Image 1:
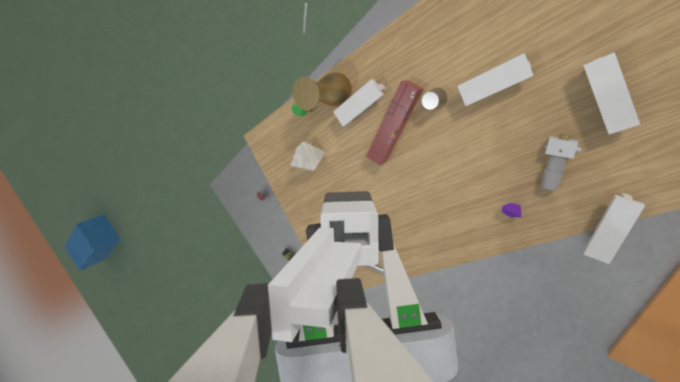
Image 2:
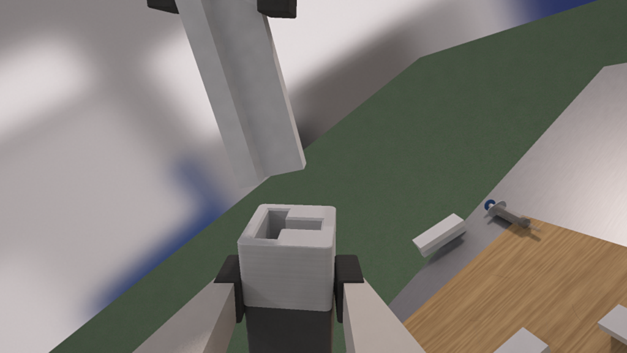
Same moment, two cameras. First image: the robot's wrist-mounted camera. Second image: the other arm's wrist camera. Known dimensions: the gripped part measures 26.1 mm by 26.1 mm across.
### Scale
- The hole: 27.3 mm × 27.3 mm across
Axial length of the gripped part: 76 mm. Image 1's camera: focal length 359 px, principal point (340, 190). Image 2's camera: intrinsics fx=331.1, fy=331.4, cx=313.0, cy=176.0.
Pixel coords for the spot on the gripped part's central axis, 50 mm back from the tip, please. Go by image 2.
(240, 53)

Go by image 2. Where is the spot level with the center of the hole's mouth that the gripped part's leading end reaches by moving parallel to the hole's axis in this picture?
(278, 219)

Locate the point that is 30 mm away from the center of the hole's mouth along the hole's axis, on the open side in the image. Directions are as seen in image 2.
(288, 158)

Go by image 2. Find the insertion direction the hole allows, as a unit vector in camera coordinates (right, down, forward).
[0.01, 0.94, 0.34]

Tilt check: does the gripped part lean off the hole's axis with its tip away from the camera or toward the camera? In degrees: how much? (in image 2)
toward, 3°

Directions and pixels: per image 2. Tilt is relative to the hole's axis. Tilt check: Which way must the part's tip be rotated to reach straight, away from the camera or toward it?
The tip must be rotated 3° away from the camera.

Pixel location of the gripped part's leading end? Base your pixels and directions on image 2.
(276, 172)

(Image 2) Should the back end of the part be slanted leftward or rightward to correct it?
It should be slanted rightward.

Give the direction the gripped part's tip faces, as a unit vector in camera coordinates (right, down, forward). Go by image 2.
[0.24, 0.92, 0.31]

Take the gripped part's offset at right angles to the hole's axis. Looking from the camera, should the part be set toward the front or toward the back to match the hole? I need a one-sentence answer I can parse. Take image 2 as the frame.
It should be set toward the front.

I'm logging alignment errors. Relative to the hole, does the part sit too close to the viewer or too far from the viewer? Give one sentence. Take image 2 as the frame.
It sits too far from the viewer.

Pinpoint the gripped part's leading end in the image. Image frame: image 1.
(340, 248)

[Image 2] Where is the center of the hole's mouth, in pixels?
(291, 222)

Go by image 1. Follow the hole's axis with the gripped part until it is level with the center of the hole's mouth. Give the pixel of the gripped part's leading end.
(340, 236)

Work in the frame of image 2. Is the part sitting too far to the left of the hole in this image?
Yes

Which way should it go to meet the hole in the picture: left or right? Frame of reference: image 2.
Right

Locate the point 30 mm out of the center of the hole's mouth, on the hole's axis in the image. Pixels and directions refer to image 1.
(351, 257)

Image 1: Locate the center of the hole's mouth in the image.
(350, 240)
